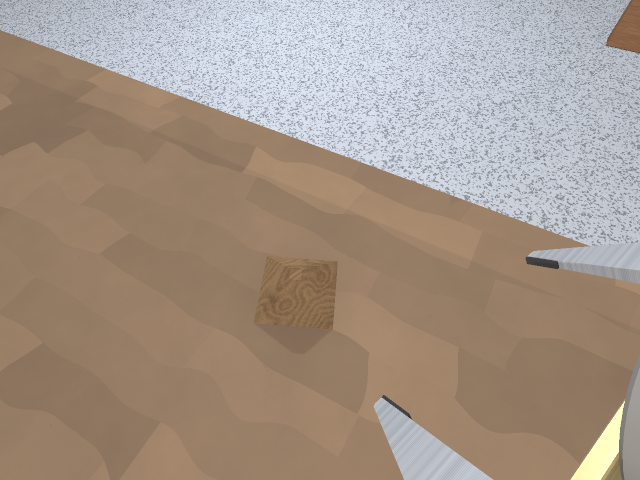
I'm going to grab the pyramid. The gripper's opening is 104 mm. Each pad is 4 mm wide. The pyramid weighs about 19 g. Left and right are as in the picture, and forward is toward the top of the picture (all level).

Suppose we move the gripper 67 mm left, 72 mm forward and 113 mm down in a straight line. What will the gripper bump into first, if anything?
The table
